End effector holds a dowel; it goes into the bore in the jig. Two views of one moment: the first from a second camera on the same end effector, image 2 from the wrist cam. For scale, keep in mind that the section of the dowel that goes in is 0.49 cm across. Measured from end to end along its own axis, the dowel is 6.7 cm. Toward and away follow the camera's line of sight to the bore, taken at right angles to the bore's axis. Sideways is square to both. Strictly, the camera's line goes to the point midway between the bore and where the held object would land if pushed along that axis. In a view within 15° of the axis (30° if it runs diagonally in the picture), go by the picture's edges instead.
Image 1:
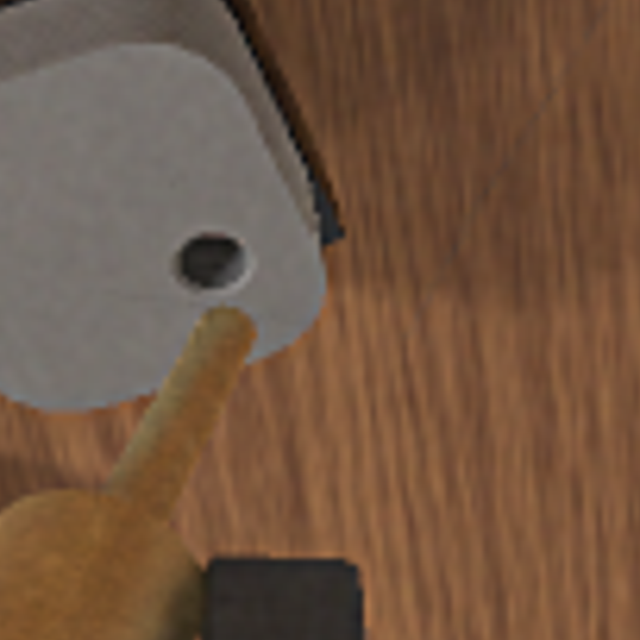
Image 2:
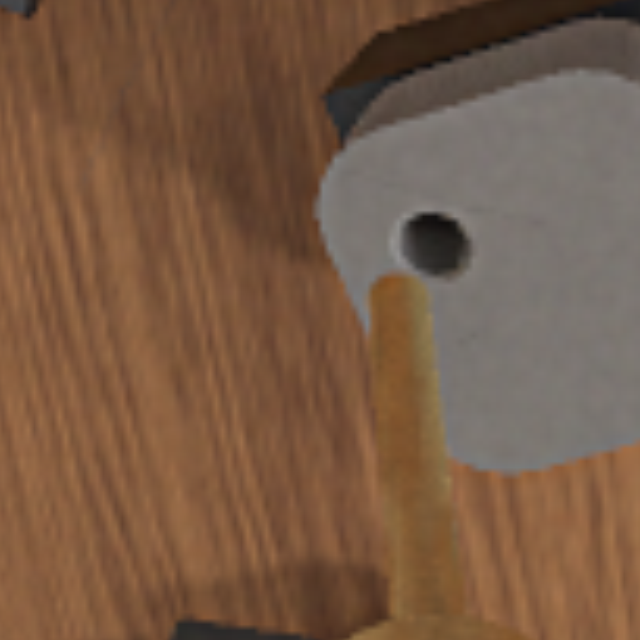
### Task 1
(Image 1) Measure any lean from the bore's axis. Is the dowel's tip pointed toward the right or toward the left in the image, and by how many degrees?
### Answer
Toward the right, 12.8°
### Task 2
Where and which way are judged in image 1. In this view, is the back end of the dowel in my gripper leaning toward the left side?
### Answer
Yes
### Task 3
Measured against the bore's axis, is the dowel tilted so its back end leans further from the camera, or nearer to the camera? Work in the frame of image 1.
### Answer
nearer
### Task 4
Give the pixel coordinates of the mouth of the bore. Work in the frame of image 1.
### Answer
(212, 264)
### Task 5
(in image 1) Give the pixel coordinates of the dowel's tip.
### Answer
(226, 331)
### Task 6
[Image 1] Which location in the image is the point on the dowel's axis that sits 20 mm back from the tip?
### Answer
(173, 433)
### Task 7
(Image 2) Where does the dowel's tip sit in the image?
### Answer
(398, 296)
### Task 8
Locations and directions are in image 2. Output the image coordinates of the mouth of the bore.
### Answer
(431, 246)
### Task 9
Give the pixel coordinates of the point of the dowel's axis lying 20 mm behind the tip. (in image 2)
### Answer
(412, 456)
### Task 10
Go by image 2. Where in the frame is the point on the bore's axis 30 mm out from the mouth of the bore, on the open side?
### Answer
(355, 405)
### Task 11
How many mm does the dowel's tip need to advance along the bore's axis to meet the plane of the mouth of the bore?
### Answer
10.6 mm
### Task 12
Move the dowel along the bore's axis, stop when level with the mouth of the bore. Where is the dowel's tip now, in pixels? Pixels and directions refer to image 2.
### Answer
(422, 246)
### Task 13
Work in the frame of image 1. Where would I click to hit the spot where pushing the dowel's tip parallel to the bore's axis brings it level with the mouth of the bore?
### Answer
(221, 264)
